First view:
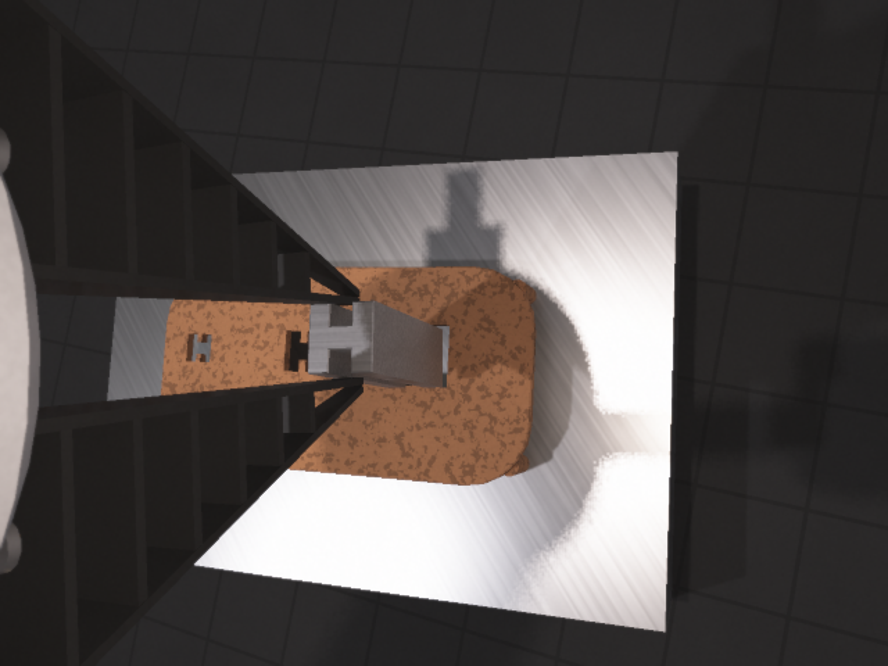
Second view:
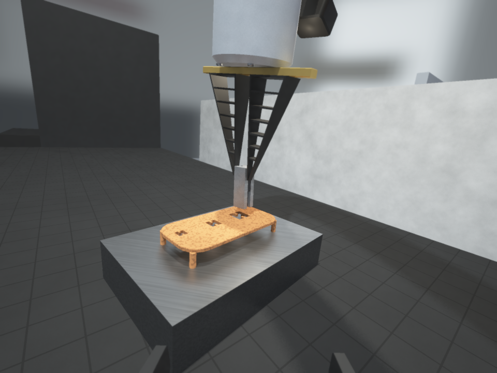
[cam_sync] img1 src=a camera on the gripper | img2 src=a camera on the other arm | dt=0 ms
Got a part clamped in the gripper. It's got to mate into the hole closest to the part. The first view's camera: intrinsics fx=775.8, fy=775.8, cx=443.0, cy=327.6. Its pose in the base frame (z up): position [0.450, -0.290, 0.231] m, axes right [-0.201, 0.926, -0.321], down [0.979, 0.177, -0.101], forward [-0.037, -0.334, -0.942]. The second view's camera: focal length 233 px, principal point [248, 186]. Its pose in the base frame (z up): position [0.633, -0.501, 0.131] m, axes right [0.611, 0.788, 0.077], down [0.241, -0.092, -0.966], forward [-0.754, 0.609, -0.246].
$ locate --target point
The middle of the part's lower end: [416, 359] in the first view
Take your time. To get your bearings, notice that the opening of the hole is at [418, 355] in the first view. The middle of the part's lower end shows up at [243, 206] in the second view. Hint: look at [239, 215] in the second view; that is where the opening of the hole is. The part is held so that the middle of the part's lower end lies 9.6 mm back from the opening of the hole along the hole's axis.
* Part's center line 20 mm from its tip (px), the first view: [384, 350]
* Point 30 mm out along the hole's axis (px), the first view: [372, 346]
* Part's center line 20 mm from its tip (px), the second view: [243, 187]
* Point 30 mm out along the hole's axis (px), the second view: [241, 187]
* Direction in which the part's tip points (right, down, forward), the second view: [-0.04, 0.97, 0.23]
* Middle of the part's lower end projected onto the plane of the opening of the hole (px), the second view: [242, 215]
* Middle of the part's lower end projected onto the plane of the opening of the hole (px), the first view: [428, 361]
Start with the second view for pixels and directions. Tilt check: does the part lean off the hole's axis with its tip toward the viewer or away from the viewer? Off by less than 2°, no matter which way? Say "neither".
neither
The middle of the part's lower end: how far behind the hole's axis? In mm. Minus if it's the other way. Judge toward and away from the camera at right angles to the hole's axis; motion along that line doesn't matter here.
1.1
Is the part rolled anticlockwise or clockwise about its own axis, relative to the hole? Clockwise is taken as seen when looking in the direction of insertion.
Anticlockwise
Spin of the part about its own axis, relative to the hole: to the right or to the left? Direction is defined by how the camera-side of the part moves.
Right
